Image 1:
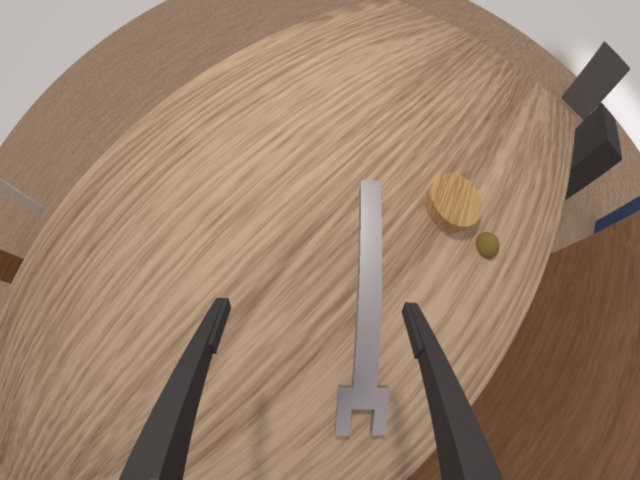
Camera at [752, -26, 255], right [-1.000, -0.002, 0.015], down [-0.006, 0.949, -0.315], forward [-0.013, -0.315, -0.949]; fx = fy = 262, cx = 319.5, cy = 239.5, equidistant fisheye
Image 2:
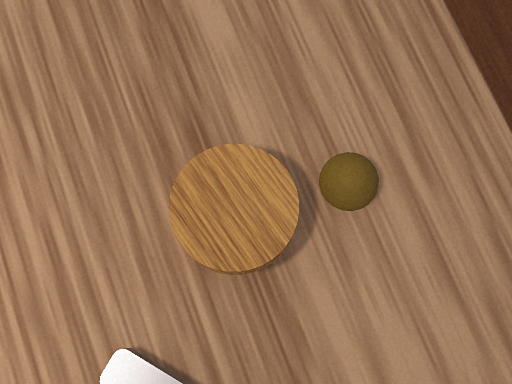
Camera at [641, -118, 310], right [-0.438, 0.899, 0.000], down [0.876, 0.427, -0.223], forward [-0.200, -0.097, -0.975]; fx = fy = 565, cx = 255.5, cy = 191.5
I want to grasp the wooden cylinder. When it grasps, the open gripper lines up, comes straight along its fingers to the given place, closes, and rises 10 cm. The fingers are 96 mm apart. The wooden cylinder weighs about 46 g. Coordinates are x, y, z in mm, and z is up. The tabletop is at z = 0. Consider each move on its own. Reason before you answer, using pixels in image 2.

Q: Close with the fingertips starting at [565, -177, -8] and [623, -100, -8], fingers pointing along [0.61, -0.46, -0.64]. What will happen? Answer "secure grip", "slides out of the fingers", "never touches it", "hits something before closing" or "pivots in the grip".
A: Open fingertips: [222, 156] and [299, 305]
Their height above the table: -8 mm
Way in: a finger hits the table at [326, 295].
Answer: hits something before closing

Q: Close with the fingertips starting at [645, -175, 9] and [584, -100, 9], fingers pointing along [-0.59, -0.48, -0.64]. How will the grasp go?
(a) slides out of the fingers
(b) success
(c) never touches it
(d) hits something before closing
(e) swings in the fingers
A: Open fingertips: [156, 280] and [331, 238]
Their height above the table: 9 mm
Way in: clear.
The fingers overlap it by 13 mm from their tips.
They meet a corner or a slope.
That's too steep for friction to hold.
Answer: a

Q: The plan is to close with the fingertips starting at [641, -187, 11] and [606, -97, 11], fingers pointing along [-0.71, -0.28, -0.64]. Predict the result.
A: Open fingertips: [138, 263] and [320, 278]
Their height above the table: 11 mm
Way in: clear.
The fingers overlap it by 5 mm from their tips.
They only catch its edge, so the first finger pushes it aside.
Answer: A finger catches its edge, and pushes it aside.

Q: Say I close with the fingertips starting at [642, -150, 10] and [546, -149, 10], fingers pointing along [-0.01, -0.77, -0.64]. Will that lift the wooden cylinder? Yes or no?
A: Open fingertips: [199, 296] and [280, 139]
Their height above the table: 10 mm
Way in: clear.
The fingers overlap it by 21 mm from their tips.
Width at the pads: 67 mm
Once gripped, the pads press on it about 5° from head-on.
Weight: about 46 g
Center of mass: [234, 209]
The pads can hold that.
Answer: Yes
